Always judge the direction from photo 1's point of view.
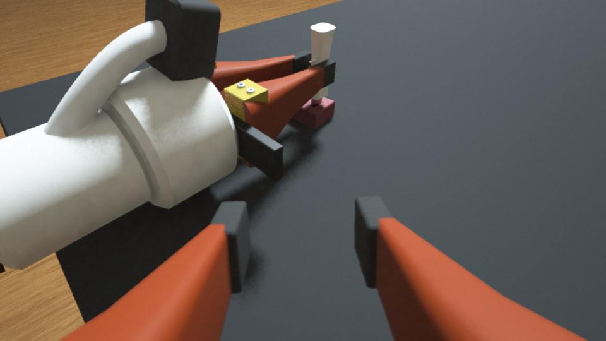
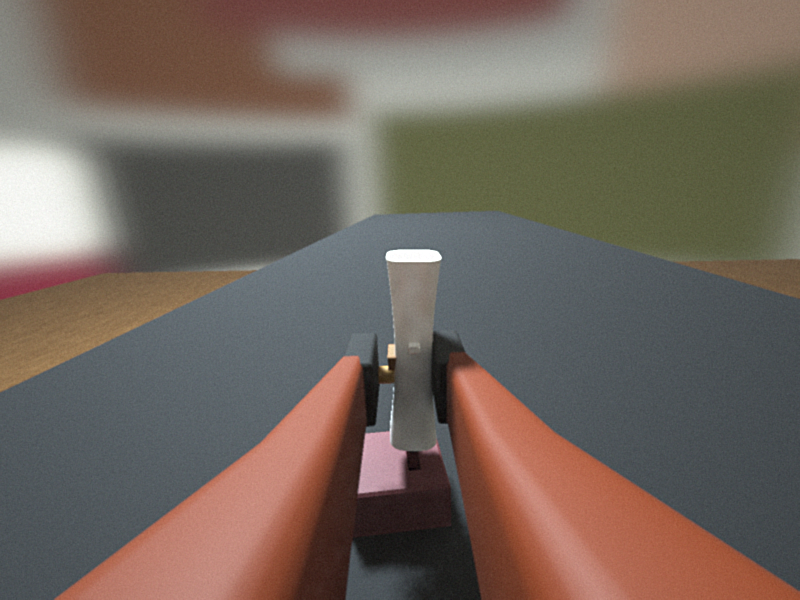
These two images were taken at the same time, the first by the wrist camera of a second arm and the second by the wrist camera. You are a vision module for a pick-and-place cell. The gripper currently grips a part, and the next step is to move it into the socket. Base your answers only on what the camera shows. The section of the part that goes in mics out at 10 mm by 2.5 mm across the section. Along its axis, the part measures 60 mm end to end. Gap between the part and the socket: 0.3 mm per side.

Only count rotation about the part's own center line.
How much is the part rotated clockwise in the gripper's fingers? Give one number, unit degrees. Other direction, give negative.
0
